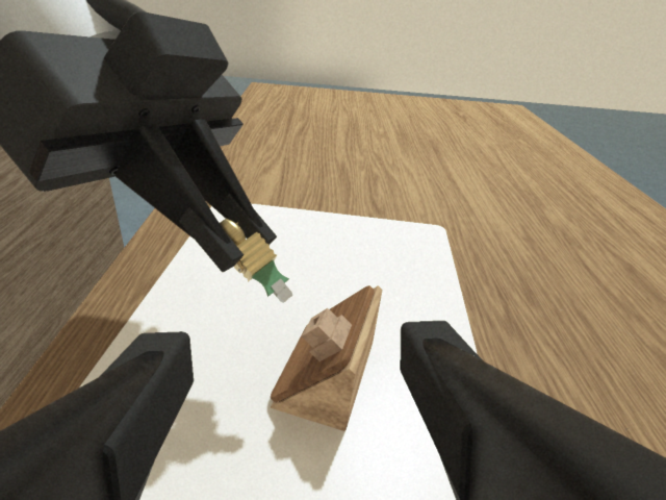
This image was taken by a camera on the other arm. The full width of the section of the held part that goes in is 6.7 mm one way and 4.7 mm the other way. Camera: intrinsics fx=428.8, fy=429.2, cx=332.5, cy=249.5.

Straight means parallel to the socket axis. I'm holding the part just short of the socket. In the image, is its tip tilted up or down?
Down
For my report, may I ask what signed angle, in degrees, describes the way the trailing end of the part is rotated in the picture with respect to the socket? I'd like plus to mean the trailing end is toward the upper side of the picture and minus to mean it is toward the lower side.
+5°
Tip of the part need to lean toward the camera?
No
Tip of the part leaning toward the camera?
Yes
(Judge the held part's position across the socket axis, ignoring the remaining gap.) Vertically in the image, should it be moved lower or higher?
Higher
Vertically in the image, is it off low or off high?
Low
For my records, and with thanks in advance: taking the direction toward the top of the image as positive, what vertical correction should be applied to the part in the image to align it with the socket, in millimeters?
+1.2 mm
